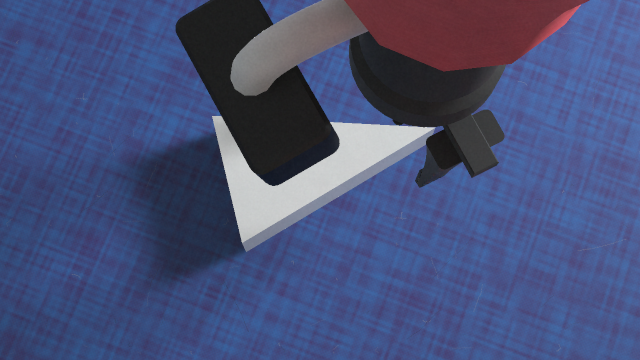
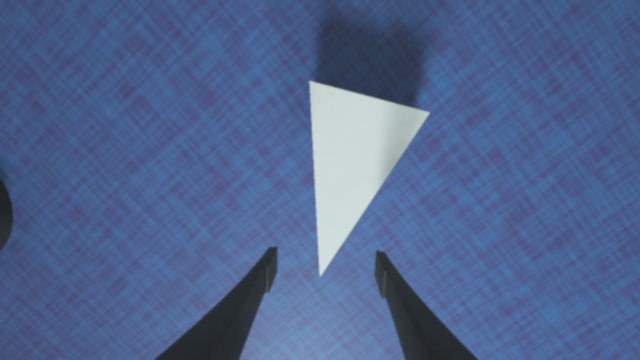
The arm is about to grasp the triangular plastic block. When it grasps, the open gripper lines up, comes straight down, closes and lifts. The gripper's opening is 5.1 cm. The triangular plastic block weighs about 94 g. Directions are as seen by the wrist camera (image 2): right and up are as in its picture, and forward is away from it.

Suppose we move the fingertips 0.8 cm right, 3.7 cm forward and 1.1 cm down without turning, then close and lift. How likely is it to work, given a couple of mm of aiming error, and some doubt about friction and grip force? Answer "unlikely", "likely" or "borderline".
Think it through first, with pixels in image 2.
Open fingertips: (297, 259) and (375, 262)
Their height above the table: 1.1 cm
Way in: clear.
The fingers overlap it by 1.8 cm from their tips.
Width at the pads: 0.5 cm
Once gripped, the pads press on it about 15° from head-on.
Weight: about 94 g
Center of mass: (350, 159), 6.6 cm horizontally from the middle of where it's gripped
The pads can hold that.
Answer: likely
